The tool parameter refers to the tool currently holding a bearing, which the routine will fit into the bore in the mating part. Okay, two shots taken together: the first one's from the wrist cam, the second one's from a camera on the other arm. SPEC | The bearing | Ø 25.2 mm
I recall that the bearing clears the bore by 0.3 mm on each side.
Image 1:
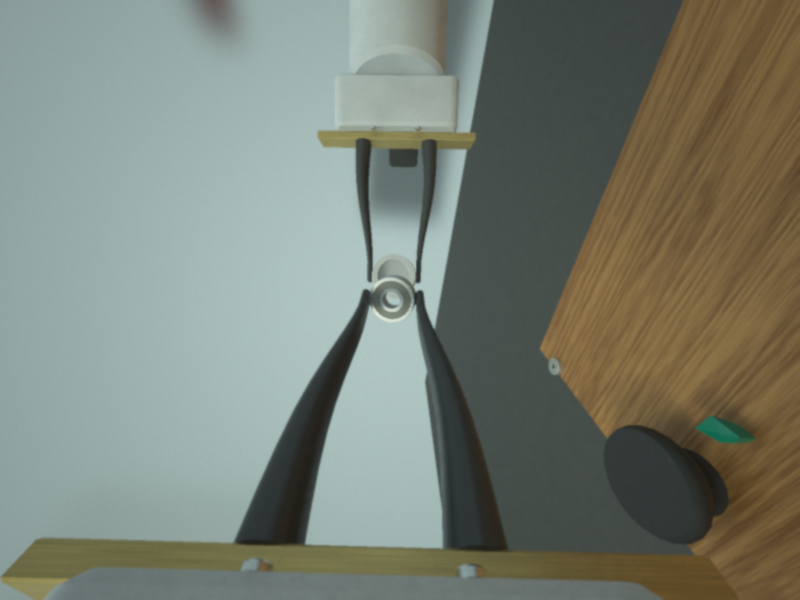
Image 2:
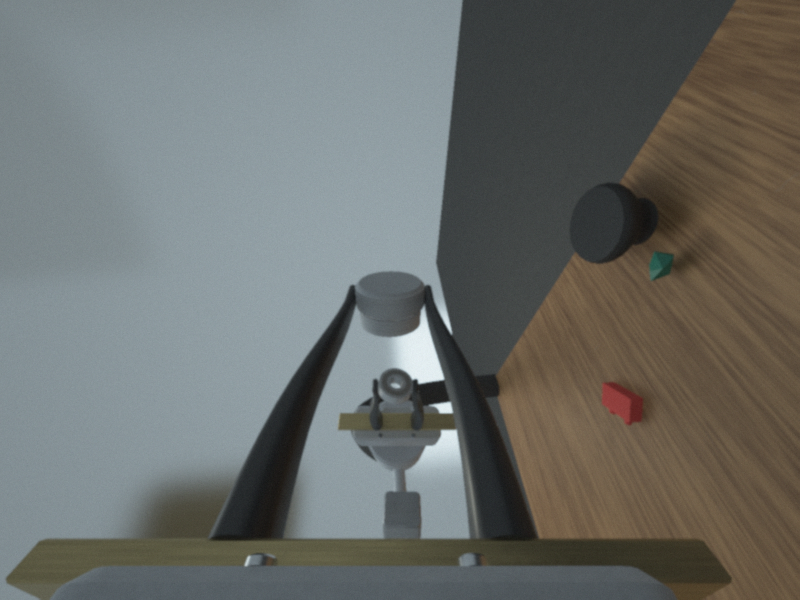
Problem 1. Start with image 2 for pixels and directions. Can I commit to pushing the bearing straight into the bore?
No. Tilt the bearing's back end 10° right and 14° toward the camera, pivoting on its leading end. Move the bearing 3 mm left and 17 mm toward the camera. Then push it straight in.
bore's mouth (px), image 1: [393, 275]
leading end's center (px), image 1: [394, 296]
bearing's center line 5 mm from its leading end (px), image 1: [392, 298]
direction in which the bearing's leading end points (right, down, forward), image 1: [0.20, -0.23, 0.95]
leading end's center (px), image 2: [396, 382]
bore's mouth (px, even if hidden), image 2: [390, 320]
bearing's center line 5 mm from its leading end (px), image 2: [395, 386]
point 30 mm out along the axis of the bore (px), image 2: [391, 363]
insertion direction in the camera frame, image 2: [0.00, -0.90, -0.43]
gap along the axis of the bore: 60 mm
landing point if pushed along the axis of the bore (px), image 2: [396, 307]
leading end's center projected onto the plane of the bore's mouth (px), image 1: [396, 296]
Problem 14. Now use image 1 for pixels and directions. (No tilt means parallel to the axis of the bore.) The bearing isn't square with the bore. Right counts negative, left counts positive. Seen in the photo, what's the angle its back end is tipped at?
11°
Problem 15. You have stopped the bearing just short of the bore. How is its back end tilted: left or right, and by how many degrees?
Left, 11°
